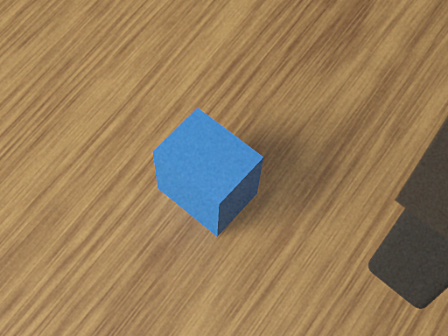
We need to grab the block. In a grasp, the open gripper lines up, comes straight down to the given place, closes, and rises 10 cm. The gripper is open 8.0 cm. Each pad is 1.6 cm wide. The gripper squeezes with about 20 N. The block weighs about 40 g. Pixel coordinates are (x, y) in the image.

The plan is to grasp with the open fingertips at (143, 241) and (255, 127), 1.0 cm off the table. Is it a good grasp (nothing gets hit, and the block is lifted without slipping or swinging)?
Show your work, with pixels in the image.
Way in: clear.
The fingers overlap it by 2.9 cm from their tips.
Width at the pads: 3.0 cm
Once gripped, the pads press on it head-on.
Weight: about 40 g
Center of mass: (207, 173), 0.2 cm horizontally from the middle of where it's gripped
The pads can hold that.
Answer: Yes.
